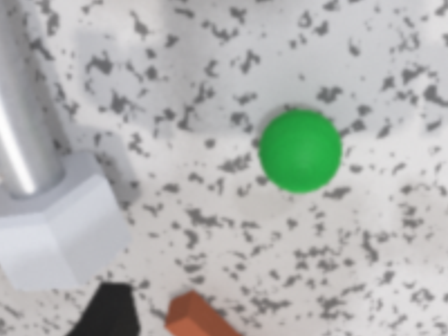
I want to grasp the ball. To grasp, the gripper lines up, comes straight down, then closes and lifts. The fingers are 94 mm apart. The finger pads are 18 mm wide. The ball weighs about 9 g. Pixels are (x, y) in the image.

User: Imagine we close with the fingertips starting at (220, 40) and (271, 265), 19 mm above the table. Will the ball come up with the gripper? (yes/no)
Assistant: no
